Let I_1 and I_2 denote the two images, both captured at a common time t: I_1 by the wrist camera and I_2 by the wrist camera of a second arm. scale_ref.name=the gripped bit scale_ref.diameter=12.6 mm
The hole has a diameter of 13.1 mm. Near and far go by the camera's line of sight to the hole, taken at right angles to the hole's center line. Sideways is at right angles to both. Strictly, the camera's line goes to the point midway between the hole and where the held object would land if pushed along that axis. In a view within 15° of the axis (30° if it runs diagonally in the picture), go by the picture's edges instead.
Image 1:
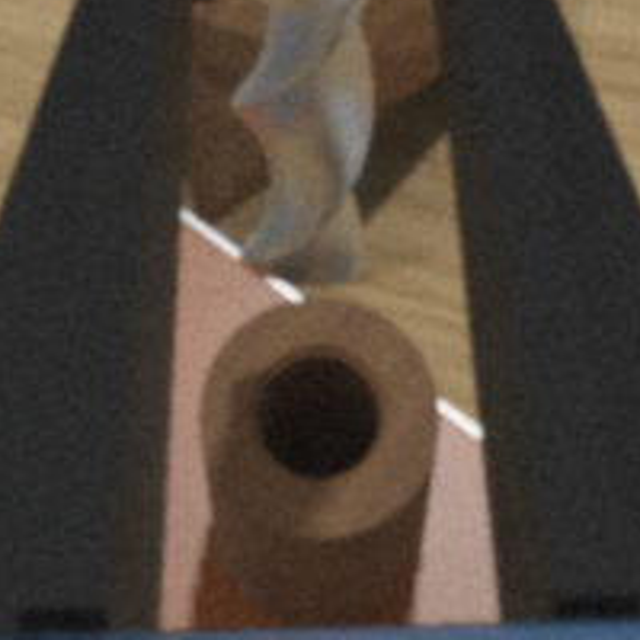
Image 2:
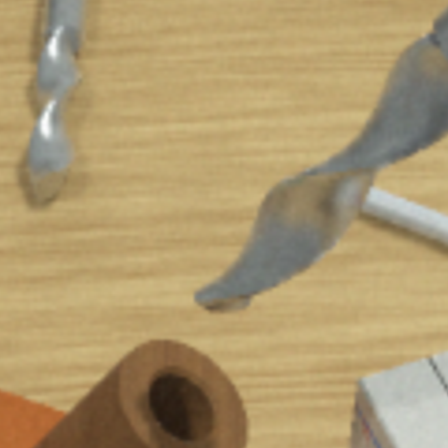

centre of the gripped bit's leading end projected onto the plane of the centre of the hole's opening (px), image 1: [301, 334]
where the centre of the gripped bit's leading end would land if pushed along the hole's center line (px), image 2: [151, 364]
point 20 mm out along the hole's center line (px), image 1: [319, 347]
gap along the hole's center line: 21.2 mm

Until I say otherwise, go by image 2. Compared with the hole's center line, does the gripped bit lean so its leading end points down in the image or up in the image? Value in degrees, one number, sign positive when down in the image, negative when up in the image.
2
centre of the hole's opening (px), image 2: [185, 405]
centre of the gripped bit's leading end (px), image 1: [300, 259]
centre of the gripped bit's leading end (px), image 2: [223, 297]
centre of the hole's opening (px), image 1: [319, 413]
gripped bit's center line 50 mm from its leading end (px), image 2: [429, 91]
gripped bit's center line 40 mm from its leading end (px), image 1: [302, 61]
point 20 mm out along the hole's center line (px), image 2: [255, 344]
